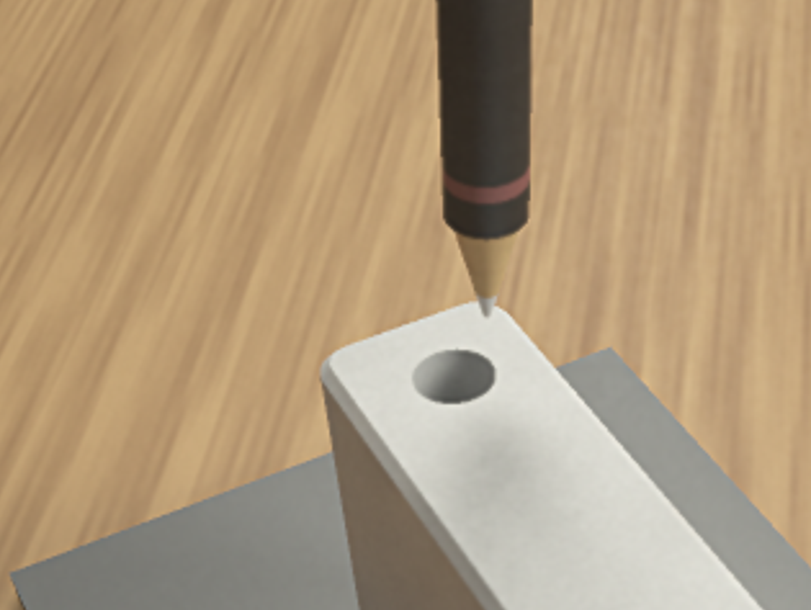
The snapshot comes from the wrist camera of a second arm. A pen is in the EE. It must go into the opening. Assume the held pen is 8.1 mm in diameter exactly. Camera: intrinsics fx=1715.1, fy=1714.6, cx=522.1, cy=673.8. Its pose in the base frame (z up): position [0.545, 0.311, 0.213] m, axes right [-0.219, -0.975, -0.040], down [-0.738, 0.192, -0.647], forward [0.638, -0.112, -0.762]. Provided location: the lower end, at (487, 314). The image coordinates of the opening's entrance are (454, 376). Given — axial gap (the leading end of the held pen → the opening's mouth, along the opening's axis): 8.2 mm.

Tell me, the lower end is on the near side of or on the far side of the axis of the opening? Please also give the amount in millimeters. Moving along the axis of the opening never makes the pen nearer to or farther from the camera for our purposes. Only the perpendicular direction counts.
1.0 mm to the near side

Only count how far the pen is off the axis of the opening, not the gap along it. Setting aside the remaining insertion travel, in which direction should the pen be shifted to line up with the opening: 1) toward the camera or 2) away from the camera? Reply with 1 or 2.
2

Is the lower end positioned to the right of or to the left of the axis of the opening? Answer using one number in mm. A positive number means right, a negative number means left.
3.8

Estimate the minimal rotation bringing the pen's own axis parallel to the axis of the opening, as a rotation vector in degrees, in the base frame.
[-2, 3, 0]

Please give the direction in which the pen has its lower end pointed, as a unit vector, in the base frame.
[0.05, 0.04, -1.00]

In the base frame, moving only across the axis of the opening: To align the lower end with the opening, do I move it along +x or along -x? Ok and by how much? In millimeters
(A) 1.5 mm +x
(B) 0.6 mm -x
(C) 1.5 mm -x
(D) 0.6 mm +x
A

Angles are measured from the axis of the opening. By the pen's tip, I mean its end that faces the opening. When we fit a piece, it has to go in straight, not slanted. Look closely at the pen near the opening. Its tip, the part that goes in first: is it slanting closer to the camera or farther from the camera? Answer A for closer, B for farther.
B

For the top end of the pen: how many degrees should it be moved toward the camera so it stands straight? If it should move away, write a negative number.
-2°

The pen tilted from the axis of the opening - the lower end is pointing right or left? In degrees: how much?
3° left

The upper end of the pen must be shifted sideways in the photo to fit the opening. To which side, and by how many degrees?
Left, 3°
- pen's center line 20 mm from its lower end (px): (485, 138)
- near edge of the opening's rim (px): (456, 403)
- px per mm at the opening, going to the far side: 6.3
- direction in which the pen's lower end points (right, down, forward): [-0.01, 0.62, 0.78]
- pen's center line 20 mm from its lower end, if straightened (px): (474, 134)
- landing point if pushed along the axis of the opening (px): (491, 379)
